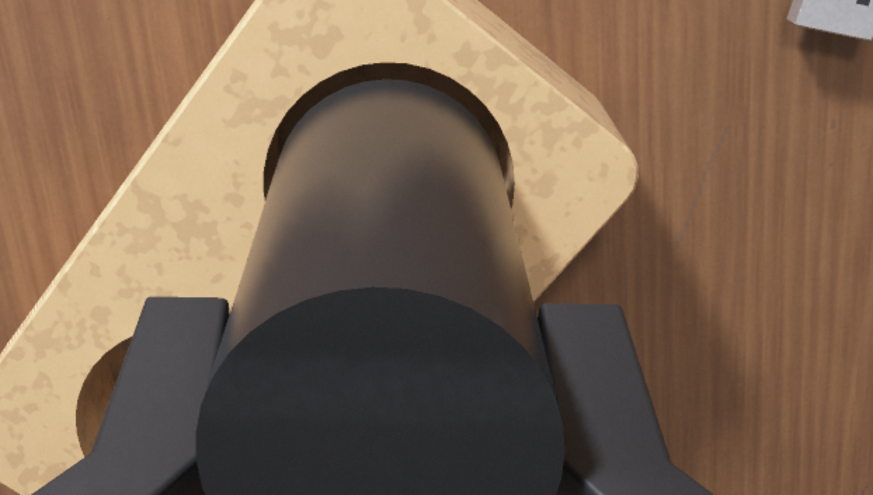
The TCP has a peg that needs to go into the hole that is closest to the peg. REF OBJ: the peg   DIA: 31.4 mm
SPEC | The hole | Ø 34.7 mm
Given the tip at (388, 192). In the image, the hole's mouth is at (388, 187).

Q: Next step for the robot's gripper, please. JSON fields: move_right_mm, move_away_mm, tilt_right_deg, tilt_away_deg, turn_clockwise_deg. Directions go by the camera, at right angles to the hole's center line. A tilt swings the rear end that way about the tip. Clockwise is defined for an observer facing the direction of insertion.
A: {"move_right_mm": 0.0, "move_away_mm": -0.5, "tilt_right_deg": 0, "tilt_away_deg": 0, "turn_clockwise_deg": 0}
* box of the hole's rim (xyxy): [263, 62, 514, 302]
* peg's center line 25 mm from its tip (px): (386, 260)
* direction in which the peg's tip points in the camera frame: [0.01, -0.42, 0.91]
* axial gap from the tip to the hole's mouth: 0.03 cm
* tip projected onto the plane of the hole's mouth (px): (388, 191)
